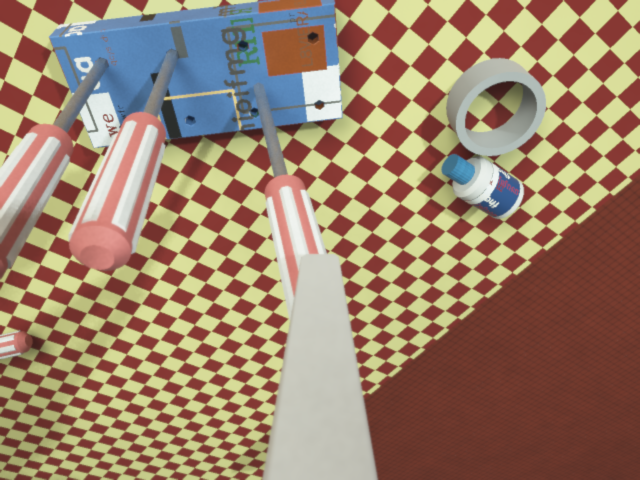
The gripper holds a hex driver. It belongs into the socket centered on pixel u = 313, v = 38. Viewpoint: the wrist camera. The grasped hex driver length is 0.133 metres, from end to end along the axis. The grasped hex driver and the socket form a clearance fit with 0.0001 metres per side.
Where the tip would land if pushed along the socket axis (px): (258, 82)
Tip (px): (258, 87)
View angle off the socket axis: 18 degrees
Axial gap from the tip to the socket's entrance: 4.8 mm
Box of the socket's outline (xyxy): [307, 32, 318, 44]
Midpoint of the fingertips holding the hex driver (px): (320, 284)
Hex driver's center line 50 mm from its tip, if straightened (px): (257, 144)

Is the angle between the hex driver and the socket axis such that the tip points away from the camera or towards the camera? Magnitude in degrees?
Towards, 4 degrees

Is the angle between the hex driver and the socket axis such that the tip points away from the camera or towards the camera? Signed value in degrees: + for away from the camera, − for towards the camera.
-4
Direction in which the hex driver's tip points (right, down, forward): [-0.20, -0.67, 0.72]

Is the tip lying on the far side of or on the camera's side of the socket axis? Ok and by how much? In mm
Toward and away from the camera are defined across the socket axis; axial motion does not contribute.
Far side, 16.7 mm

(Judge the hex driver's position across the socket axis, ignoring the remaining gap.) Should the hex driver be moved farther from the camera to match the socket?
No

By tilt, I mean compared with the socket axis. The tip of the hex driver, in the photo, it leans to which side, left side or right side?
left

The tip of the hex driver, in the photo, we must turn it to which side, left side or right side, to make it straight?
right
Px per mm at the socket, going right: 2.4
